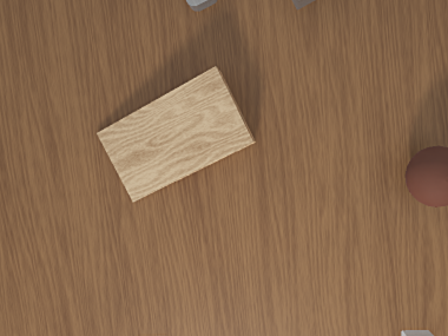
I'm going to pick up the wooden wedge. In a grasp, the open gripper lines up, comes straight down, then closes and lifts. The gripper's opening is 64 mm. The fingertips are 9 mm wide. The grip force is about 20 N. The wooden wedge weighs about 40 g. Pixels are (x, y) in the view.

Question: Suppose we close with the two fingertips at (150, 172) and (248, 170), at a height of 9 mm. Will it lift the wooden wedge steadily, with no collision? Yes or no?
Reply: No
